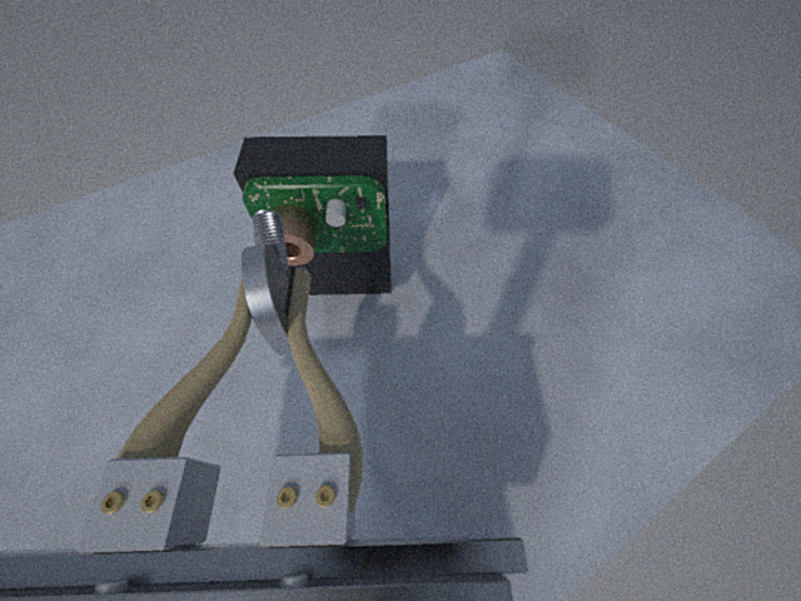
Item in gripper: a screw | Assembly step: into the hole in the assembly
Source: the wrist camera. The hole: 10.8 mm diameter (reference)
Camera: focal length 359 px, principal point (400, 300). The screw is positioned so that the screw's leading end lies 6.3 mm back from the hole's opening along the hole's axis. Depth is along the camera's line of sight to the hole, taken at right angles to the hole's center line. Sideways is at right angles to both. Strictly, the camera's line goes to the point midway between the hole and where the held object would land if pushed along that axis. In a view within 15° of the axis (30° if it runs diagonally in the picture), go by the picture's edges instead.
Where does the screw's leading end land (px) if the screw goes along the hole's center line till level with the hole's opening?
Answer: (270, 206)
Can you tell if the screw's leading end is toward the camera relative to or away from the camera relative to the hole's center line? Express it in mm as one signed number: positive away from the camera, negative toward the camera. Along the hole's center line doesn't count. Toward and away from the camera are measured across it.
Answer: -24.1
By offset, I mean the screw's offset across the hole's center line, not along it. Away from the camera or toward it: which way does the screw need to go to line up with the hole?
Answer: away
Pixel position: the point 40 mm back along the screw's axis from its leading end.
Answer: (276, 316)
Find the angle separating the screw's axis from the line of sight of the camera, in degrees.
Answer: 45.1°
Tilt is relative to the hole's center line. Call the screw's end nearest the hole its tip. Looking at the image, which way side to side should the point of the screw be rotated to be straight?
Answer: Right
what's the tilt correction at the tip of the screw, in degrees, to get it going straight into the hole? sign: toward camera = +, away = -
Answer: +5.1°
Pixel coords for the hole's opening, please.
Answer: (288, 250)
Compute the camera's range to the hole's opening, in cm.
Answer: 16.1 cm
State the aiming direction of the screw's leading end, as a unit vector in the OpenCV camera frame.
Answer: [-0.25, -0.84, 0.49]
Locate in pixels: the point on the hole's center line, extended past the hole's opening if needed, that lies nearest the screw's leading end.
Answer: (286, 262)
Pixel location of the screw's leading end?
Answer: (267, 219)
